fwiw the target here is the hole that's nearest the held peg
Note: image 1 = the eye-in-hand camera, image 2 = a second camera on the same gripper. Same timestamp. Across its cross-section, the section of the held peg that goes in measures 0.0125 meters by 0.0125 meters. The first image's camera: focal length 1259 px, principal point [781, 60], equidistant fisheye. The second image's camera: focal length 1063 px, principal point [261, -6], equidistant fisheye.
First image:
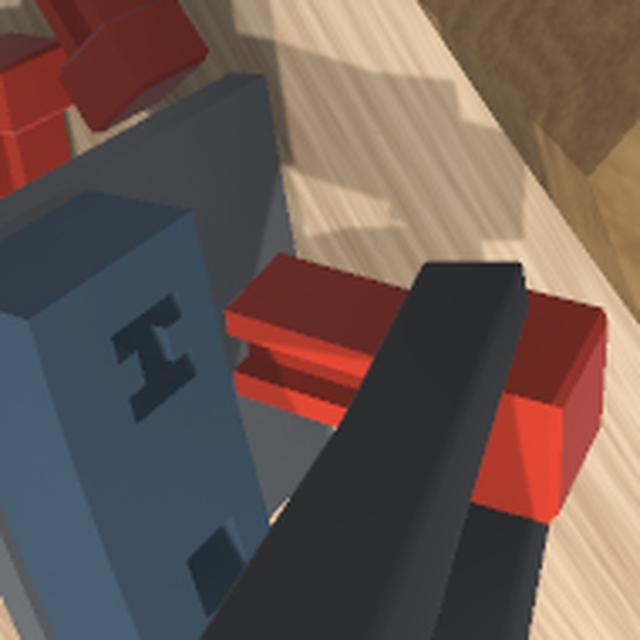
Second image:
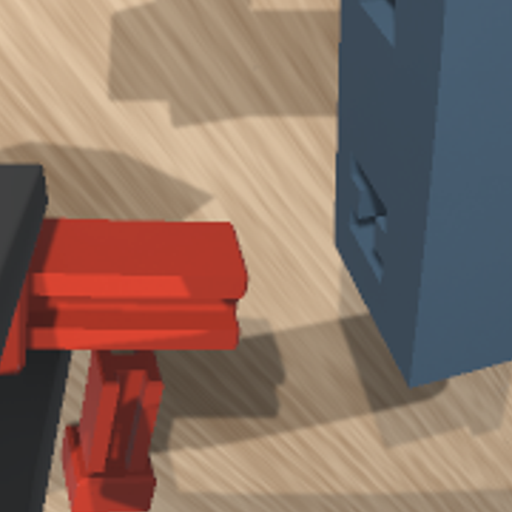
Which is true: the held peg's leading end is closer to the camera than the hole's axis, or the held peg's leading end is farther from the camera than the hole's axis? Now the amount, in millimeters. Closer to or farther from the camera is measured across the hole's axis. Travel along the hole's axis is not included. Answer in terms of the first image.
4 mm closer

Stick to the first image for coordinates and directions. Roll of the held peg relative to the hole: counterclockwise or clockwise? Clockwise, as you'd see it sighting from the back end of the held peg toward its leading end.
counterclockwise

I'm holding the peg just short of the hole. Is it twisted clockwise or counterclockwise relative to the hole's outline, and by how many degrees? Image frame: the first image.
Counterclockwise, 4 degrees.

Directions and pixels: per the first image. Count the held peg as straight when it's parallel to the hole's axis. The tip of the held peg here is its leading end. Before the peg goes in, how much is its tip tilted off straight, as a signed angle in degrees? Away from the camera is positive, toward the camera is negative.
-10°

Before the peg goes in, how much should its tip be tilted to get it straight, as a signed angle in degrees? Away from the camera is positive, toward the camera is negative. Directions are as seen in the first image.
+10°

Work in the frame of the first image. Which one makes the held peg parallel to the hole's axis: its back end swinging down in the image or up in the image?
up

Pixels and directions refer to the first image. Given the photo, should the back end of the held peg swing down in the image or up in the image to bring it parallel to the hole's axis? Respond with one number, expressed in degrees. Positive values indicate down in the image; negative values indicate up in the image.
-4

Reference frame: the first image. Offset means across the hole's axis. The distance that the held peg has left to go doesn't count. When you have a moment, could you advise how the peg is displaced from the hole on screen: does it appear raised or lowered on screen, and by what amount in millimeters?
Raised, 7 mm
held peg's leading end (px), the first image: [254, 321]
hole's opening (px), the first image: [156, 356]
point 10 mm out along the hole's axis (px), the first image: [213, 372]
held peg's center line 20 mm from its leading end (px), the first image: [404, 367]
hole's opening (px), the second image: [366, 218]
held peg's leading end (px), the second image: [236, 285]
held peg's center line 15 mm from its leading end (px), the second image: [126, 284]
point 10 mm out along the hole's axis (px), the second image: [295, 232]
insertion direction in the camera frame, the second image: [0.96, -0.14, 0.23]
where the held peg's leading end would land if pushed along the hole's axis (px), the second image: [361, 260]
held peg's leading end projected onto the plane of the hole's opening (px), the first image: [146, 295]

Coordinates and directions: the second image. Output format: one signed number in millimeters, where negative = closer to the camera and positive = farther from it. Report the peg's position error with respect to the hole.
6
